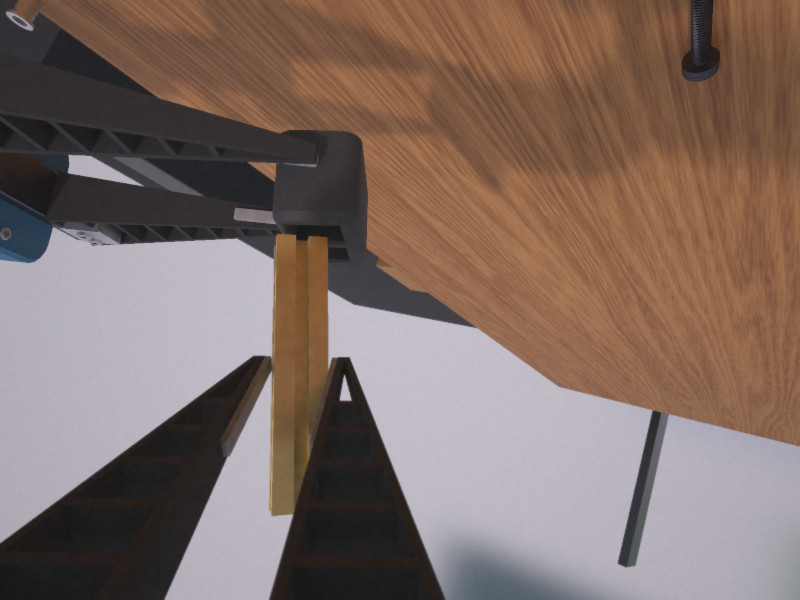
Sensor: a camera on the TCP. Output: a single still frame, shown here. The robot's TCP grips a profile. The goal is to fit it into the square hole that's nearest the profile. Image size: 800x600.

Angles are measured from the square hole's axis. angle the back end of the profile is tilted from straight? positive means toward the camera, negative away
+2.8°

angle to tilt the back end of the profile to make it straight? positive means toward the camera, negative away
-2.8°

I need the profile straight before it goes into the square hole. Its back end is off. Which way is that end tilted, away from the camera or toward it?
Toward the camera.

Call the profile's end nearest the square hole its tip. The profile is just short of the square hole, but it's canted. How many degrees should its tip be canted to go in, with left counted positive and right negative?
-2.9°

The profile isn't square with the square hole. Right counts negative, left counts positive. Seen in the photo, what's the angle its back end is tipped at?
-2.9°

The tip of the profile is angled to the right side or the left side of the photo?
It is angled to the left side.

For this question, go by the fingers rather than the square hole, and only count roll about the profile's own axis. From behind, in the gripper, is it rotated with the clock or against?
with

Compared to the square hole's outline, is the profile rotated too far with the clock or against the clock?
with

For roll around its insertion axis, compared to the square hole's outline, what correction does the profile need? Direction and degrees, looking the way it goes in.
Counterclockwise 16.3°

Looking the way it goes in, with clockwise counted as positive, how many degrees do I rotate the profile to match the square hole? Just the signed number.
-16.3

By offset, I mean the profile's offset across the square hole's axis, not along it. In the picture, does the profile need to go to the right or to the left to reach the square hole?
It needs to go to the right.

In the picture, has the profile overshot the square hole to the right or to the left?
It has overshot to the left.
